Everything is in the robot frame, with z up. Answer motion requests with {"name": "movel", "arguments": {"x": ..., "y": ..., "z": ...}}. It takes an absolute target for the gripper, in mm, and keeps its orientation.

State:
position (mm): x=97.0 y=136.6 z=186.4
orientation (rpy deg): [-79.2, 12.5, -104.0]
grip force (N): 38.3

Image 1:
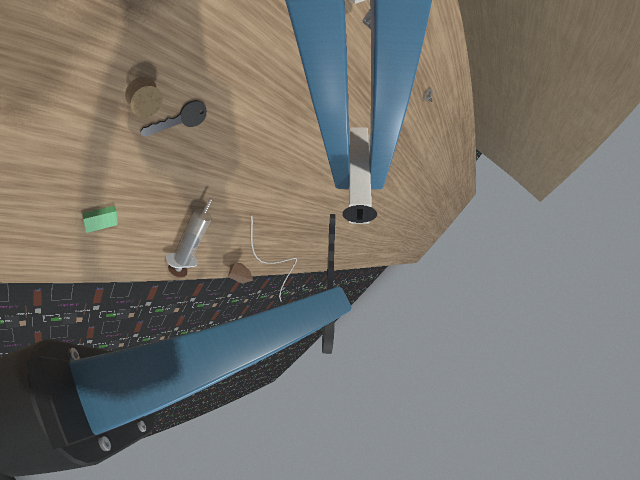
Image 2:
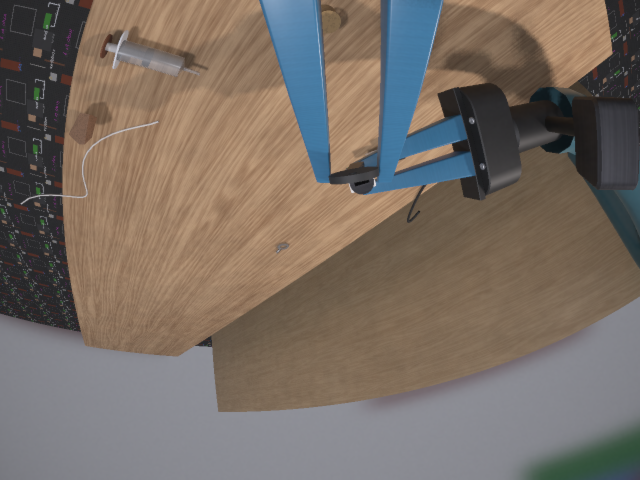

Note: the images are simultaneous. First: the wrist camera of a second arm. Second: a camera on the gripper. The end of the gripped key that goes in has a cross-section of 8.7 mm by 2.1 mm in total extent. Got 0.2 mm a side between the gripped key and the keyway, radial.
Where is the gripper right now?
x=97.0 y=136.6 z=186.4
